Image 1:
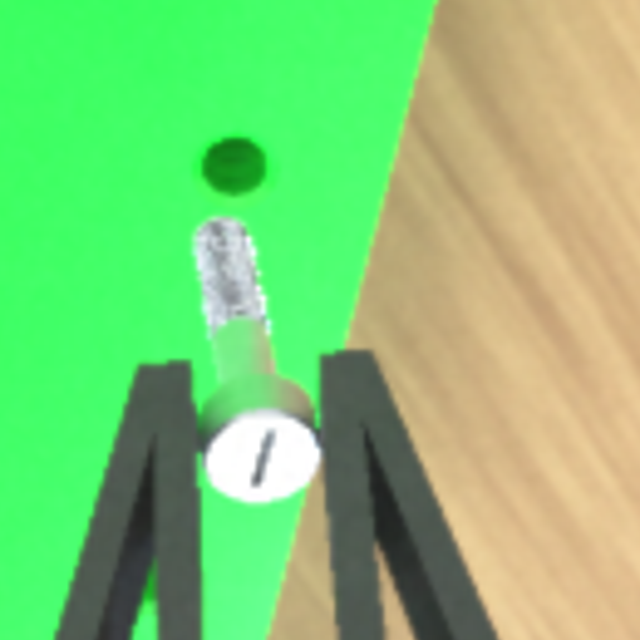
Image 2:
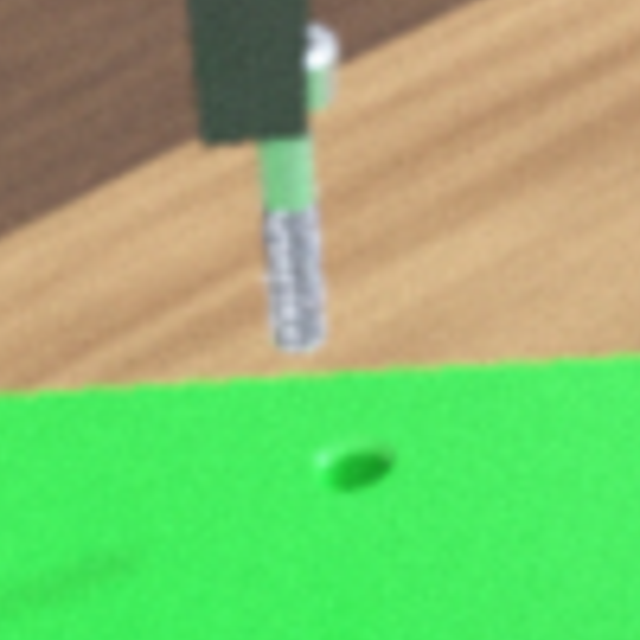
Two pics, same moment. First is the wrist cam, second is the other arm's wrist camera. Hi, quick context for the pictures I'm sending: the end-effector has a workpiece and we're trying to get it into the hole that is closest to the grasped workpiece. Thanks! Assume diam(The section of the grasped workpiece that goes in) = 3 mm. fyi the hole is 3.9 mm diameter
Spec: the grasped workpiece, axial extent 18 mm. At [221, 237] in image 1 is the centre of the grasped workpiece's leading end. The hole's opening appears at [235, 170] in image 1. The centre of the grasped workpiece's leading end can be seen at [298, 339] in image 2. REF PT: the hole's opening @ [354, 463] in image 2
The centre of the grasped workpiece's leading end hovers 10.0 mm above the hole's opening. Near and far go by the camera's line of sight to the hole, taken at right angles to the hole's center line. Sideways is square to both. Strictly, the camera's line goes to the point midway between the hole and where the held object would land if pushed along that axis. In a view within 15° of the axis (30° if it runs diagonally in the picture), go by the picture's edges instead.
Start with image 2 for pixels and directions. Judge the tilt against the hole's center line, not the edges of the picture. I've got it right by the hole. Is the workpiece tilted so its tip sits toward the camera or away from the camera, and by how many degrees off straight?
Tip toward the camera, 2.4°
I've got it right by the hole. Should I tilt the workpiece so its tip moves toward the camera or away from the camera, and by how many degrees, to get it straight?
Tip away from the camera, 2.4°
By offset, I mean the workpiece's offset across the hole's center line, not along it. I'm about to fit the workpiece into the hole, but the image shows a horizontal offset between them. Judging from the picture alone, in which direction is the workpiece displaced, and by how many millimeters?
Left, 1.5 mm.
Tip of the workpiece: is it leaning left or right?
Left.
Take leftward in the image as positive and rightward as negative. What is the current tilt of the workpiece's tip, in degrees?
7.3°
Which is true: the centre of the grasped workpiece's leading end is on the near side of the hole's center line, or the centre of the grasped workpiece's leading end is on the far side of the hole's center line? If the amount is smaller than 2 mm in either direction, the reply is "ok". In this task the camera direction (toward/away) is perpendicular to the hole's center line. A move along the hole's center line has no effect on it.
ok
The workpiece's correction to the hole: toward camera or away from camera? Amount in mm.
Away from camera, 1.3 mm.
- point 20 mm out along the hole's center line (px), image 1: [262, 359]
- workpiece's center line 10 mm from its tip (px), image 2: [286, 175]
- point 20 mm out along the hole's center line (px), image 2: [289, 165]
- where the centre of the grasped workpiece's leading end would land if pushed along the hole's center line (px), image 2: [332, 483]
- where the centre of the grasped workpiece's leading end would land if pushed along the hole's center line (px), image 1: [210, 149]
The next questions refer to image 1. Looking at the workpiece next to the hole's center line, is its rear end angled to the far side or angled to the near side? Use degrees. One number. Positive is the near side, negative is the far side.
-7.3
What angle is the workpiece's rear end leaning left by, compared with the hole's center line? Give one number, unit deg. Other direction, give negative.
-2.2
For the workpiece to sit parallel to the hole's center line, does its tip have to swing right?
yes
